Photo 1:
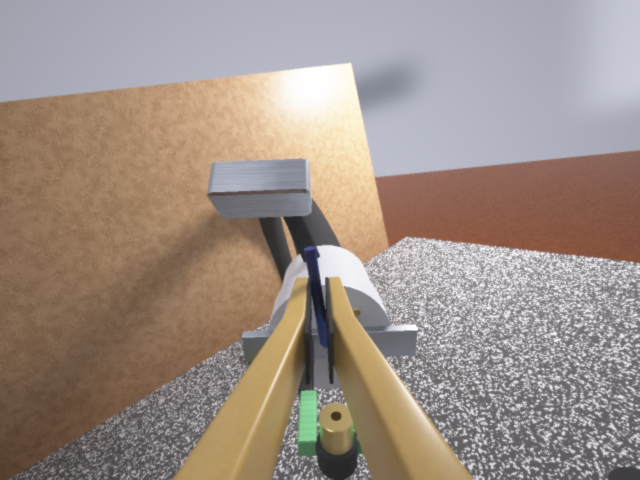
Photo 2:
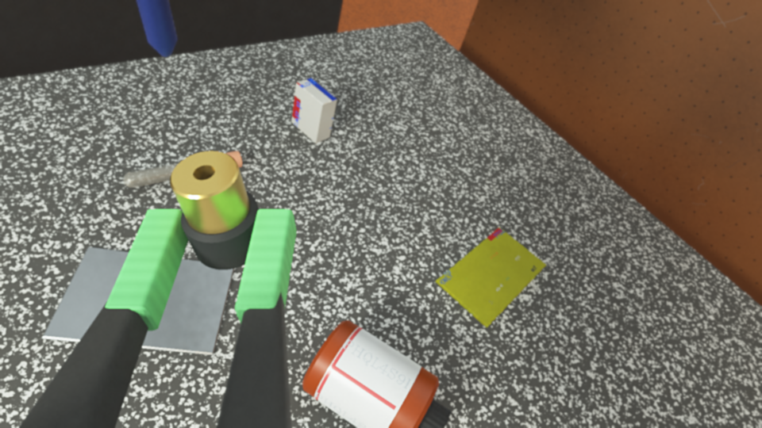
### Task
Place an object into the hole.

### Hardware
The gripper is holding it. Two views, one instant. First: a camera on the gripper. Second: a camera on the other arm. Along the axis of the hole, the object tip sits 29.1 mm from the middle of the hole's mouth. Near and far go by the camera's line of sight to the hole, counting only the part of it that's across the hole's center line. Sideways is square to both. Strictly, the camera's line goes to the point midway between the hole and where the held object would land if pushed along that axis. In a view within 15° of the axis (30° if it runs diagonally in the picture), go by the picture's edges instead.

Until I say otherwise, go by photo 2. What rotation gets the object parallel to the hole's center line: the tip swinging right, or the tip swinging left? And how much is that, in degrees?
5 deg right
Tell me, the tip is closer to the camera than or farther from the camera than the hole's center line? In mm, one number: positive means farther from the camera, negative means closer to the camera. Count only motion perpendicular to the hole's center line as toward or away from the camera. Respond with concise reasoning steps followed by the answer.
Photo 2: tip at [166, 54], hole at [204, 172]
Photo 1: tip at [325, 347], hole at [336, 416]
Let g be the gap along the axis, d the offset away from photo 2's camera, and s the offset to the right in photo 2
s ≈ 1.1 mm
In photo 2 it looks 18.7 mm out along the axis: 0.75 g + 0.66 d = 18.7
In photo 1 it looks 22.3 mm out along the axis: 0.67 g - 0.65 d - 0.36 s = 22.3
Solving: g = 29.2 mm, d = -4.8 mm
Answer: -4.8
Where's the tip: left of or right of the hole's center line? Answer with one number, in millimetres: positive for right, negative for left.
1.1
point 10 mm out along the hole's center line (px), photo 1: [335, 395]
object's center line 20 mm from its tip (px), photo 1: [318, 300]
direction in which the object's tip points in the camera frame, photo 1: [0.14, 0.95, 0.28]
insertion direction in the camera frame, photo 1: [0.04, 0.96, 0.28]
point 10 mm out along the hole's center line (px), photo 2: [189, 134]
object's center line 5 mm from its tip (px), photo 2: [158, 23]
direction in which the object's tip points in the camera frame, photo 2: [-0.10, 0.64, 0.76]
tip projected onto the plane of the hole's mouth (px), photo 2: [215, 186]
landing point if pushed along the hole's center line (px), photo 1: [327, 408]
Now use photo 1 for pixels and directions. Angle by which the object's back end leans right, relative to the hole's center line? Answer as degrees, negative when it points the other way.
-6
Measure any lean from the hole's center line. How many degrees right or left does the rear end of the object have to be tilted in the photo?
6° right.
